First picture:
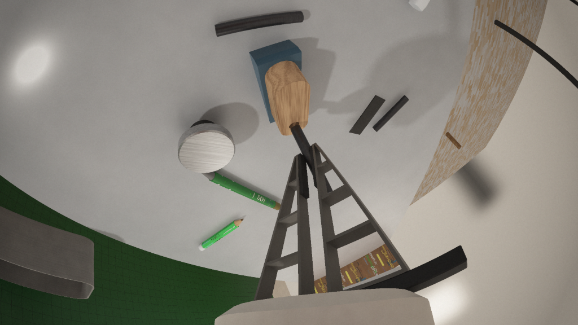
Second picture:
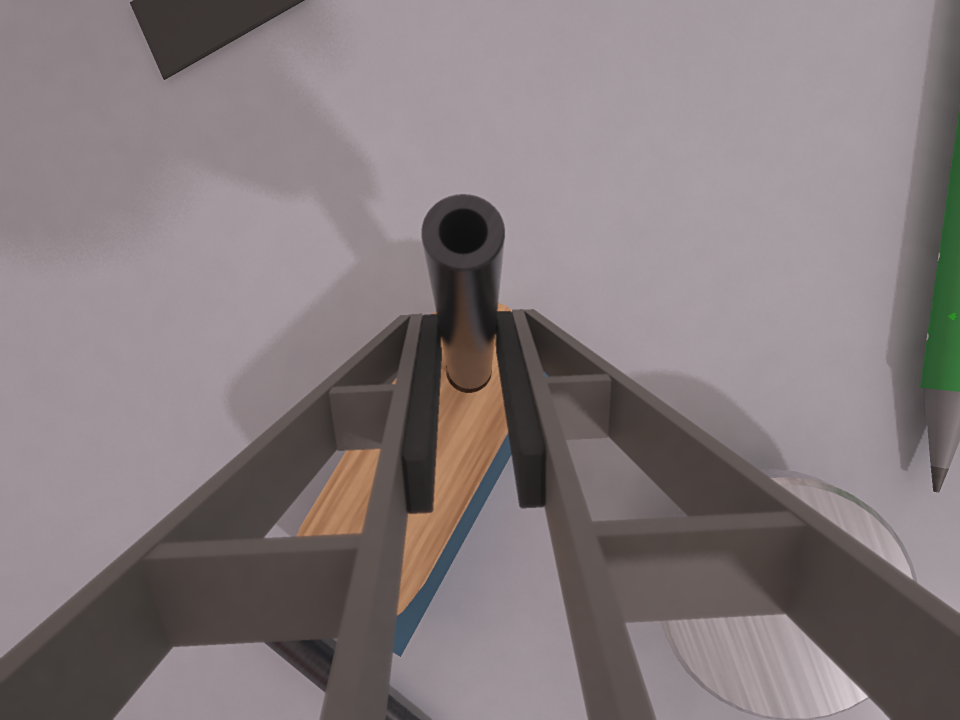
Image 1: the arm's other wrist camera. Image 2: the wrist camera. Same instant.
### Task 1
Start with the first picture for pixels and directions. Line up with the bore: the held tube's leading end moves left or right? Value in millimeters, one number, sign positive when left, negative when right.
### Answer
-0.2

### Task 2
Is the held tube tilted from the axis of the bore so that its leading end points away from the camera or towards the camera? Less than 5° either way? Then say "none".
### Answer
none
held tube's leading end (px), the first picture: [295, 128]
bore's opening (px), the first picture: [294, 125]
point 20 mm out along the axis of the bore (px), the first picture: [305, 147]
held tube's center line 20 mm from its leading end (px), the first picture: [306, 150]
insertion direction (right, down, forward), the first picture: [-0.39, -0.86, 0.34]
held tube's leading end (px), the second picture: [469, 367]
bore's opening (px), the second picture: [468, 370]
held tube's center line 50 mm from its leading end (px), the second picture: [464, 249]
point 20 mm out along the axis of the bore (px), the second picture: [467, 339]
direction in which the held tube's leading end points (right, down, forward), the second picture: [-0.01, 0.22, 0.98]
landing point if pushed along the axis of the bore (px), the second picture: [469, 370]
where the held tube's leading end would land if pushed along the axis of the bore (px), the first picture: [293, 125]
